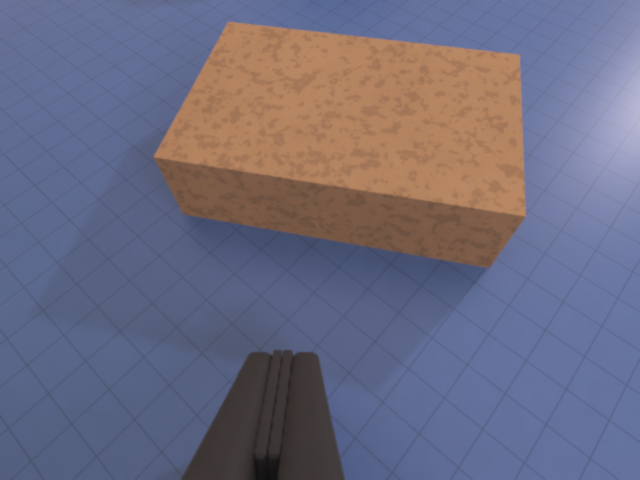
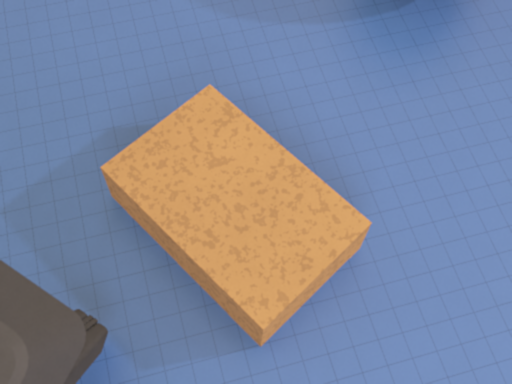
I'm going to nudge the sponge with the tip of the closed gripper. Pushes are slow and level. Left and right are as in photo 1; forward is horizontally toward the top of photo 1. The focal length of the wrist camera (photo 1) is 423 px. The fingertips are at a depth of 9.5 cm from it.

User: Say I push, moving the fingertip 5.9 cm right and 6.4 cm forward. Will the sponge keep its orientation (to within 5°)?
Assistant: No
